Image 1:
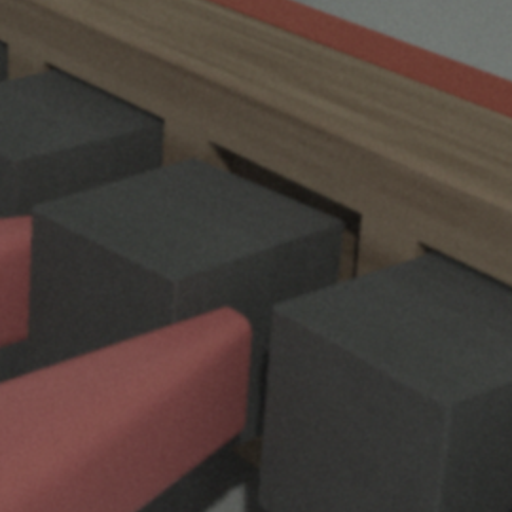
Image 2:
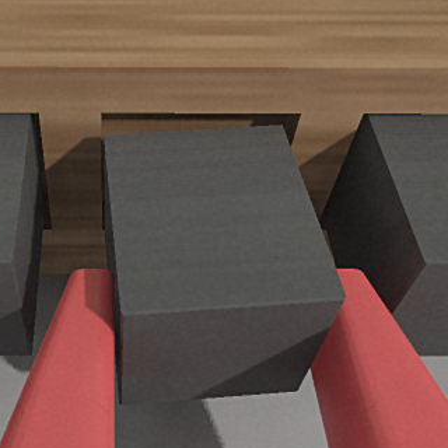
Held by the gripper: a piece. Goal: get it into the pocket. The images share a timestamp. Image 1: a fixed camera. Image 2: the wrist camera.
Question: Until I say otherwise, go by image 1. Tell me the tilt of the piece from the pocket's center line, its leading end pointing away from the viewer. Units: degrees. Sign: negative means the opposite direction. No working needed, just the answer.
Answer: 4

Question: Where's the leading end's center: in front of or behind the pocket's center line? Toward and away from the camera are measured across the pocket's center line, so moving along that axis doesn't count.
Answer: behind

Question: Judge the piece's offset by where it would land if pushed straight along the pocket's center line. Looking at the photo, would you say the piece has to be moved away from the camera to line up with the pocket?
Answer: No
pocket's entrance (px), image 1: [273, 275]
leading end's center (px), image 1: [260, 279]
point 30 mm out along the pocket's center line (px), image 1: [80, 337]
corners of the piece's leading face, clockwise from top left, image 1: [196, 157], [345, 221], [326, 406], [183, 330]
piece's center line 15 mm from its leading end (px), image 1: [173, 310]
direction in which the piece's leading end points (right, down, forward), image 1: [0.80, -0.21, 0.56]
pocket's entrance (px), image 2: [191, 177]
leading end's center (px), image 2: [185, 186]
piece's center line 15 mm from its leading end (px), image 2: [203, 270]
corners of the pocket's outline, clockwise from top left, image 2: [100, 112], [301, 113], [264, 230], [102, 229]
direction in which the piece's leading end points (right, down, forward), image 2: [-0.08, -0.73, 0.68]
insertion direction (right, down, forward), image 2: [0.00, -0.74, 0.67]
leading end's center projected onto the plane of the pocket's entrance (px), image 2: [185, 180]
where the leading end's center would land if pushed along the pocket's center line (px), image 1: [267, 276]

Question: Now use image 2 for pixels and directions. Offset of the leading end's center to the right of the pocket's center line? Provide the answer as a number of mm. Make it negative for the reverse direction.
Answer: -1.0
